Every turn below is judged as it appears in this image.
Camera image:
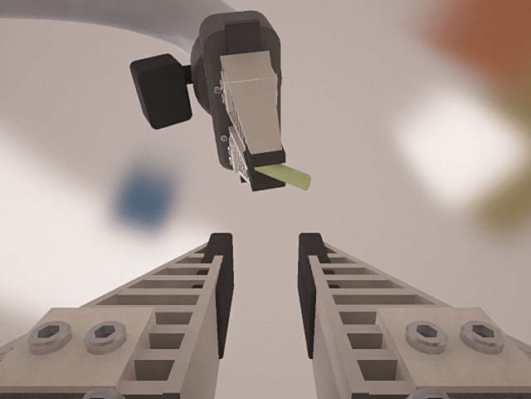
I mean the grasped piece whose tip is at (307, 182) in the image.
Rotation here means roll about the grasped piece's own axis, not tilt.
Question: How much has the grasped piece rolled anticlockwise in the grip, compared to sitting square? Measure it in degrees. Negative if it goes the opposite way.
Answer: 8

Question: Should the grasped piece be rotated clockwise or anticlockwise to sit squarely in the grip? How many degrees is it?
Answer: 8° clockwise
